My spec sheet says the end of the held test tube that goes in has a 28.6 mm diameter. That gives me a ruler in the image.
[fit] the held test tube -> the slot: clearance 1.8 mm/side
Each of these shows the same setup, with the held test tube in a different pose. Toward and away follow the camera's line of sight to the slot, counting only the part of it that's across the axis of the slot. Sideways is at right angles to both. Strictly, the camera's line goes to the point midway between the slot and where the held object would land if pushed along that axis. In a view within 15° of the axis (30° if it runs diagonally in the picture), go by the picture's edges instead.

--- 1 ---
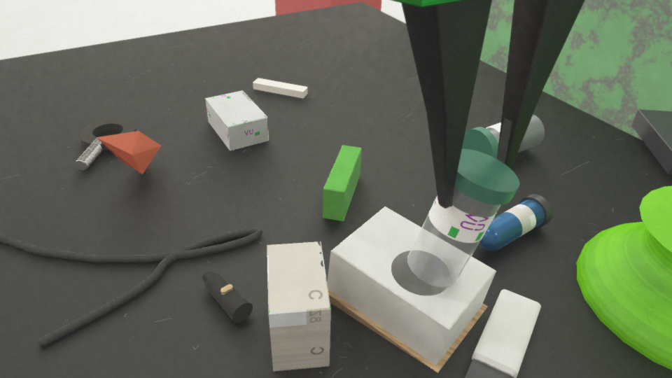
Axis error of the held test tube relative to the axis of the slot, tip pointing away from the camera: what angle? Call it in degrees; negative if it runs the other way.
-8

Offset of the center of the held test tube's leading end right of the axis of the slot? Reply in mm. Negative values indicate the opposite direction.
5.2

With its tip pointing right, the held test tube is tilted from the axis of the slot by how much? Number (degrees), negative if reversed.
-8

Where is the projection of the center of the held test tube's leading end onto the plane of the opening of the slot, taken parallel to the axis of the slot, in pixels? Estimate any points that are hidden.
[430, 273]

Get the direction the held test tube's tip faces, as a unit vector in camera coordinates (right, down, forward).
[-0.27, 0.79, 0.55]

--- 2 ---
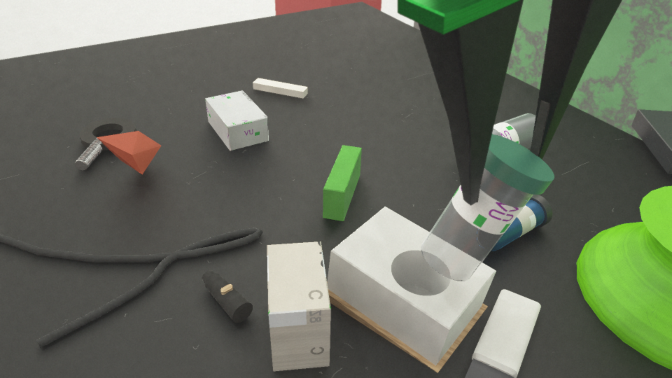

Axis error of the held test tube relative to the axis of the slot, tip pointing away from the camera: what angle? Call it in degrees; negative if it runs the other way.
-12

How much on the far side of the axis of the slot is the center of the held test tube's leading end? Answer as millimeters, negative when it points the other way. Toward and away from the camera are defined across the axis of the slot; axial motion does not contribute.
-6.0

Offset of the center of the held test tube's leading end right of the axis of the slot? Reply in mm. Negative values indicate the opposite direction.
10.4

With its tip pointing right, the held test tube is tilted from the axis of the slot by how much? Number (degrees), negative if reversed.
-15

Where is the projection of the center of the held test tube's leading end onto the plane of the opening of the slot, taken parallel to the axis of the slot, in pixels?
[437, 286]

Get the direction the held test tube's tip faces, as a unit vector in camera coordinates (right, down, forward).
[-0.39, 0.77, 0.50]

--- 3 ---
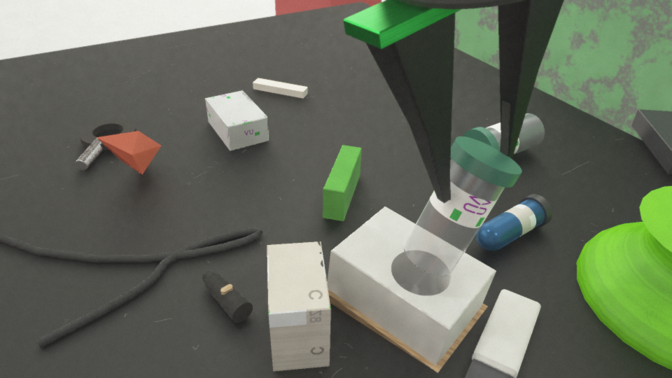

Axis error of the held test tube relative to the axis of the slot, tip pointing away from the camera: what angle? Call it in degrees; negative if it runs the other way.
-17

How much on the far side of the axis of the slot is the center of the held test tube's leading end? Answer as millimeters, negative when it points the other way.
1.7

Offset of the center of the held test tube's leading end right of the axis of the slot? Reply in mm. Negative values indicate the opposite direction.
1.4

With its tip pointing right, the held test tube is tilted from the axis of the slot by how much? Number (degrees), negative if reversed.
-12

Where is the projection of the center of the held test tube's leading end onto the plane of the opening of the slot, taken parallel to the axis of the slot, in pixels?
[424, 270]

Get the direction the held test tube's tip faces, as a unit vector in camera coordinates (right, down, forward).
[-0.37, 0.82, 0.43]

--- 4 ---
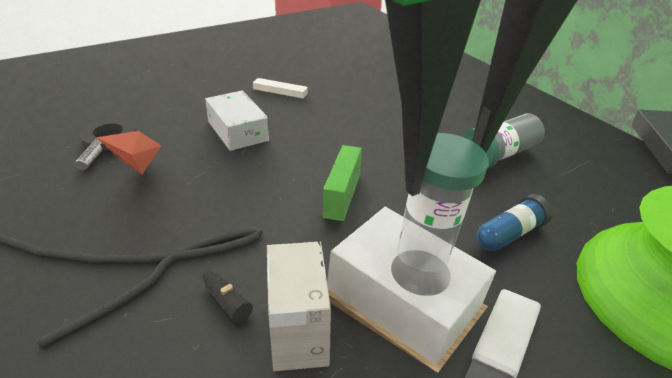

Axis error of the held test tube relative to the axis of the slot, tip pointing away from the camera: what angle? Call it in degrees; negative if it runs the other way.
0

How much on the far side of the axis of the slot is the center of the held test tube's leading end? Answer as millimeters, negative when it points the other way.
3.8

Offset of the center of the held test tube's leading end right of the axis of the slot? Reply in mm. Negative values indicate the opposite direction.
-1.7

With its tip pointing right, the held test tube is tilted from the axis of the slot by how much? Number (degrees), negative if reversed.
0

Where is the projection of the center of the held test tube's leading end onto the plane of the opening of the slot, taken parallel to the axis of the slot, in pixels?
[419, 266]

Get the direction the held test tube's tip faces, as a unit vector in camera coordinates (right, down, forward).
[-0.09, 0.77, 0.63]

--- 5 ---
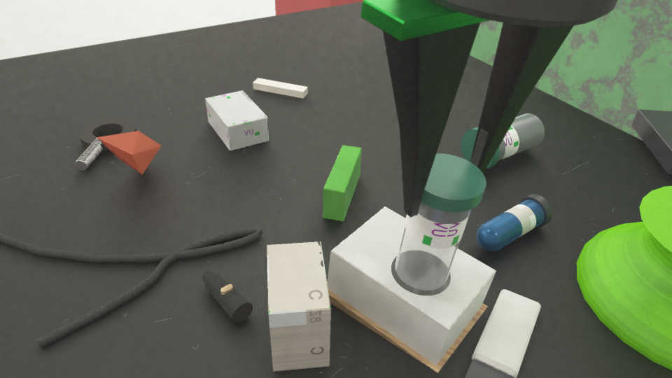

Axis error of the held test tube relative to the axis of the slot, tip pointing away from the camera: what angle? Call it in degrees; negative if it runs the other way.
0

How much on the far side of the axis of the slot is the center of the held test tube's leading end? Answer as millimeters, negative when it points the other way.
0.0

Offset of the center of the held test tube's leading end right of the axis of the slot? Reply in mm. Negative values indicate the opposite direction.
0.0

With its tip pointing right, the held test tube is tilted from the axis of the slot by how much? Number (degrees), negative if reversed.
0

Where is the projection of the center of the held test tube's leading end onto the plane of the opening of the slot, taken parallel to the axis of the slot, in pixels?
[420, 271]

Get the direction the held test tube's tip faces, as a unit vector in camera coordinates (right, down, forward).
[-0.09, 0.77, 0.63]

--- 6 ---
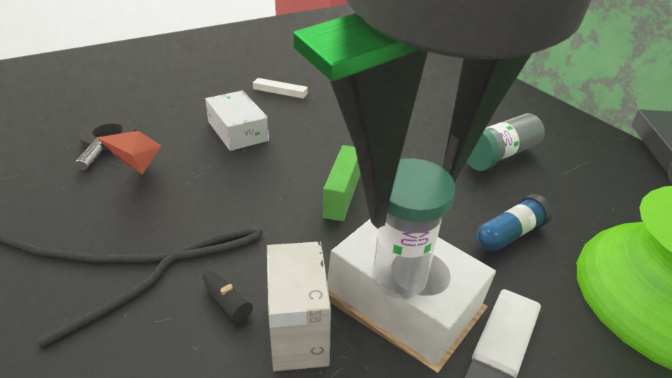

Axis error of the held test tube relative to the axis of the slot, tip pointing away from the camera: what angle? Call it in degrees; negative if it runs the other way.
3

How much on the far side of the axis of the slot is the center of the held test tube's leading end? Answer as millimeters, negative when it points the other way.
-11.5

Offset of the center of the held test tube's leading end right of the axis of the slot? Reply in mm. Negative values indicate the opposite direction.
-10.1

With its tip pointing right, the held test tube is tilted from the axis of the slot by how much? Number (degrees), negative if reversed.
3

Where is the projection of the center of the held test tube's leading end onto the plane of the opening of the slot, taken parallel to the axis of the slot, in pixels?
[398, 281]

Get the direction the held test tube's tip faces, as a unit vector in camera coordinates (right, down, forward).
[-0.03, 0.75, 0.66]

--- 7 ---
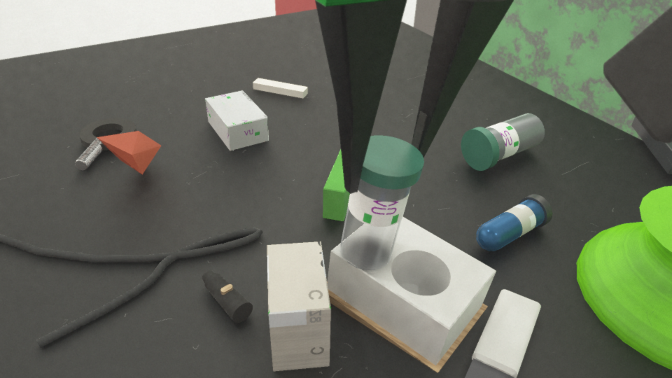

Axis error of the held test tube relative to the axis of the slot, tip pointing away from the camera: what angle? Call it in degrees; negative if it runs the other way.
-2

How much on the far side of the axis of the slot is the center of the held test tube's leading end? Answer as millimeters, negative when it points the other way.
3.5

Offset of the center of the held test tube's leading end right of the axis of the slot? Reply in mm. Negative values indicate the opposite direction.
-31.5

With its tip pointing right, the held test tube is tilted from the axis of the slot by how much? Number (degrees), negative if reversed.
-2

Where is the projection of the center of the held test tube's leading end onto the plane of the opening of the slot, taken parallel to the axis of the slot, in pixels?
[365, 253]

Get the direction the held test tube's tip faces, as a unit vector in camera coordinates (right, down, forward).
[-0.13, 0.78, 0.61]
